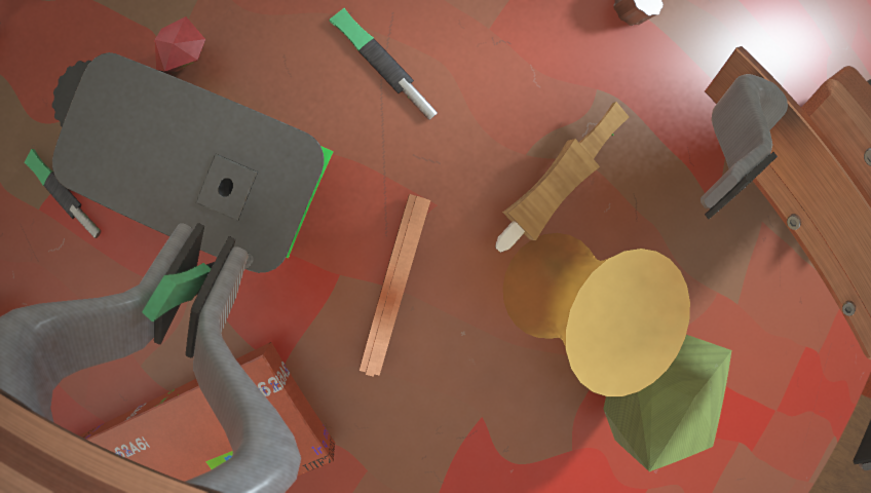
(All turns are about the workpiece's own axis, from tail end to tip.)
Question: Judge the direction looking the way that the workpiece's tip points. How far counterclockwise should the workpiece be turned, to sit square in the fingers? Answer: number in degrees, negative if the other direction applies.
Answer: 16
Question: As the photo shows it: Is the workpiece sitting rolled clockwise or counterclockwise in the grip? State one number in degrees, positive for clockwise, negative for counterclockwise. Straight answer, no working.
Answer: 16
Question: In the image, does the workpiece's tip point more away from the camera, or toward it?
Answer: Away
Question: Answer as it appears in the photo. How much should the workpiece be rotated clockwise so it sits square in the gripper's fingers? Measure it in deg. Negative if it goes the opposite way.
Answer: -16
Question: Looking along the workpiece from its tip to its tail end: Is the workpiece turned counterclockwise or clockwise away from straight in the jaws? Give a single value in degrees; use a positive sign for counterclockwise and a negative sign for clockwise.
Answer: 16
